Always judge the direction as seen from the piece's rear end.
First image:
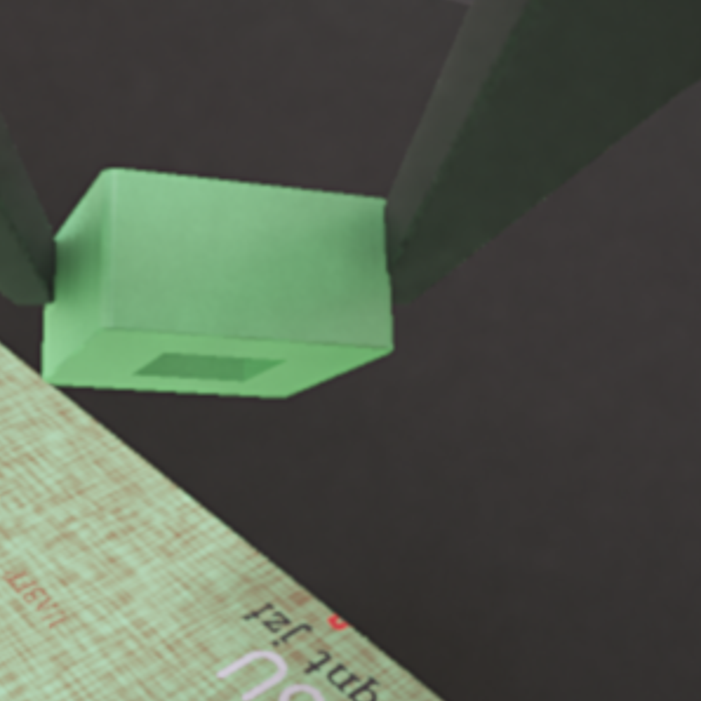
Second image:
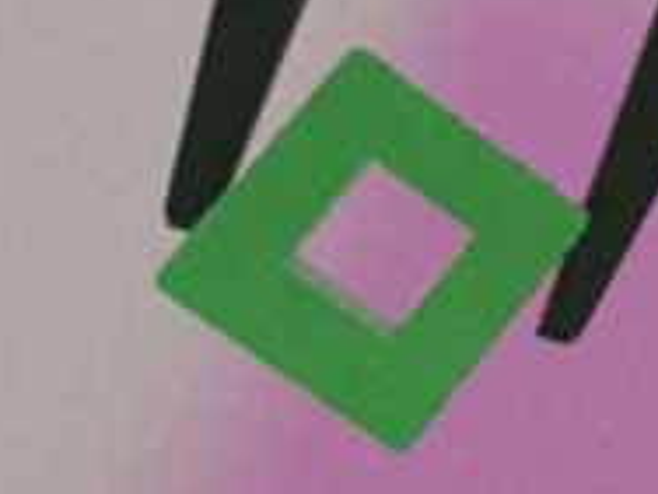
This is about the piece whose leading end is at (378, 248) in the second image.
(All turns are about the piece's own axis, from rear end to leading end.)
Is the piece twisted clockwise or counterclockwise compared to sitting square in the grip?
Counterclockwise

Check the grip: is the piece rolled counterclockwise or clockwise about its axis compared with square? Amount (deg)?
18 degrees counterclockwise
